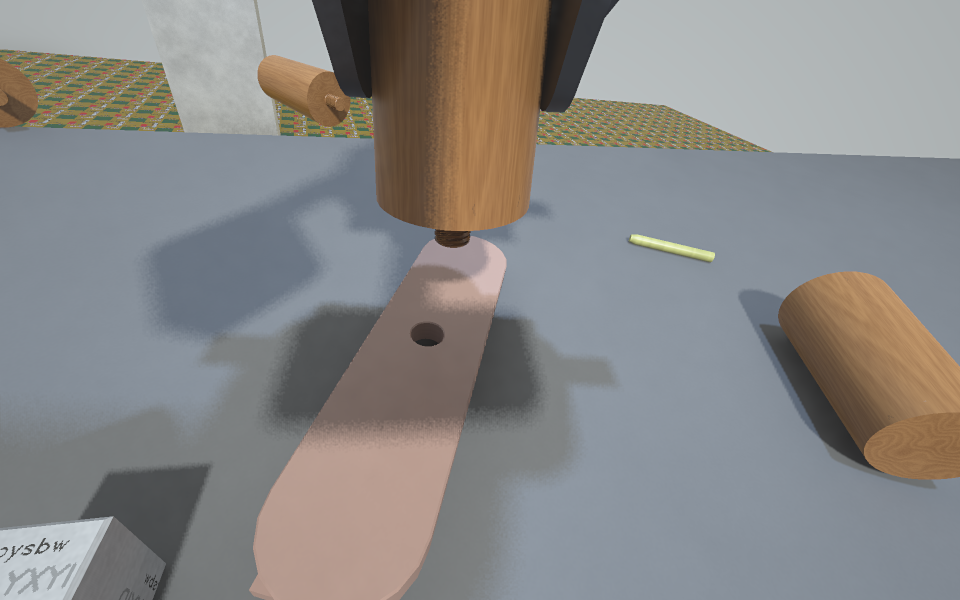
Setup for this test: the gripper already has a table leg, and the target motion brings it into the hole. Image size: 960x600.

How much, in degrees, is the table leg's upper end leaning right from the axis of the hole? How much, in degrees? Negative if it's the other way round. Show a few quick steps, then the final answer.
Tip at (452, 239)
30 mm back along its center line: (457, 87)
If it were straight, that would be at (469, 90)
The difference has a component of 11.9 px left
At about 5.77 px/mm, that's 11.9 / 5.77 = 2.1 mm
Its upper end leans asin(2.1 / 30) = 4° that way, so its tip points right
So: -4

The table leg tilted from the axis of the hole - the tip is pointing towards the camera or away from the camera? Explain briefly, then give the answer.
If it were straight, the table leg would be seen about 59° from end-on
It's seen about 62° from end-on
Its upper end leans 62 - 59 = 3° away from the camera, so its tip points towards the camera
So: towards
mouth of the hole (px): (427, 333)
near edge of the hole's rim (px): (426, 345)
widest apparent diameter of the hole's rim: 33 px
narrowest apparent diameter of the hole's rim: 23 px
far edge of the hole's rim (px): (428, 322)
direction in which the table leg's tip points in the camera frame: [-0.08, 0.80, 0.60]
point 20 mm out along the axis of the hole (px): (432, 274)

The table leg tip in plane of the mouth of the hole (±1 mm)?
no
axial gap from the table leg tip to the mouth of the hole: 30.2 mm
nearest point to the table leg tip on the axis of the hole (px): (435, 237)
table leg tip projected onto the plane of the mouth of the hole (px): (441, 335)
